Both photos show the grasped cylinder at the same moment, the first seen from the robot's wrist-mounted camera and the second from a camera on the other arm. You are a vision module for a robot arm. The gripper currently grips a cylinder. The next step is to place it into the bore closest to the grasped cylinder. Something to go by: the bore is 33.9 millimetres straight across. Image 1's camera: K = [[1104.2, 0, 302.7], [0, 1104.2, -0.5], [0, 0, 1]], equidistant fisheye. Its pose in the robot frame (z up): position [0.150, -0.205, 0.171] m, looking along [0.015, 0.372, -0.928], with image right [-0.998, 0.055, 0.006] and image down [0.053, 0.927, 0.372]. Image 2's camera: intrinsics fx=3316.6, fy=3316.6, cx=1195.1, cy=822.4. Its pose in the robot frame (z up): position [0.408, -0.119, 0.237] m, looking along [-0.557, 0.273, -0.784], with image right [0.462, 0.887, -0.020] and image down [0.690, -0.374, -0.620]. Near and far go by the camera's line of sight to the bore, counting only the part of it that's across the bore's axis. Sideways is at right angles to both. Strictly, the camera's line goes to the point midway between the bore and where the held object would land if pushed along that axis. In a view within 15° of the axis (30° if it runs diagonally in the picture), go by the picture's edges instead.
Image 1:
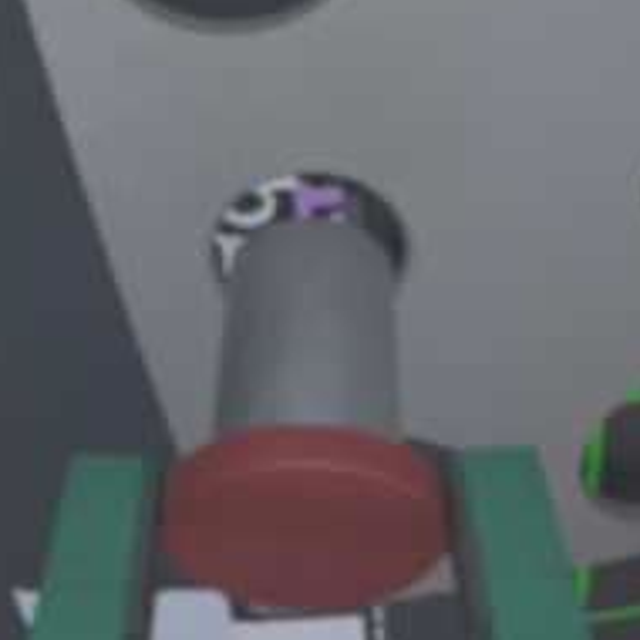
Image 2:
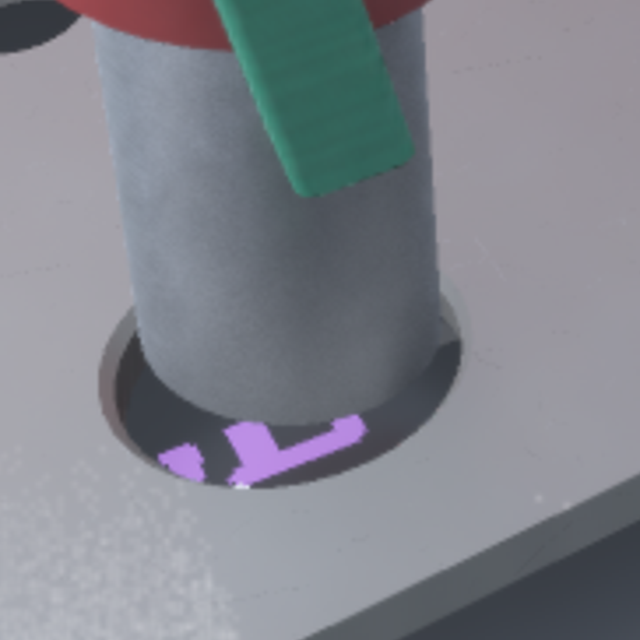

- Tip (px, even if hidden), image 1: (310, 272)
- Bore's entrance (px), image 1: (310, 259)
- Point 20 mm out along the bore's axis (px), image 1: (311, 331)
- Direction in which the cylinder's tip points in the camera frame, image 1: [0.02, -0.50, 0.86]
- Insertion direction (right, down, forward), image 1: [-0.01, -0.37, 0.93]
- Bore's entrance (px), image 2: (286, 355)
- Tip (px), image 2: (293, 335)
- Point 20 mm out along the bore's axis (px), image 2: (235, 198)
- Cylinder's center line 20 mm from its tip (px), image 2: (276, 173)
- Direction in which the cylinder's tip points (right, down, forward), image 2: [-0.13, 0.64, 0.76]
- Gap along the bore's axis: 2.1 mm
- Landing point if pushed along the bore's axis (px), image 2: (298, 351)
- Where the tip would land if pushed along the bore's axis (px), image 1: (310, 265)

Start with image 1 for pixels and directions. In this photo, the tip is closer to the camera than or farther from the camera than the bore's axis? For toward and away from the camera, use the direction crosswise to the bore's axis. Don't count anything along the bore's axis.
Farther

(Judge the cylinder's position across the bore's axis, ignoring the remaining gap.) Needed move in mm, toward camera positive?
1.2 mm

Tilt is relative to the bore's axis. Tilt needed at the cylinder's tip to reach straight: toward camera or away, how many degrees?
Away, 8°

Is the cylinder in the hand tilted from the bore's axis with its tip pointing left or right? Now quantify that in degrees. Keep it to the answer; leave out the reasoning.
Right, 2°
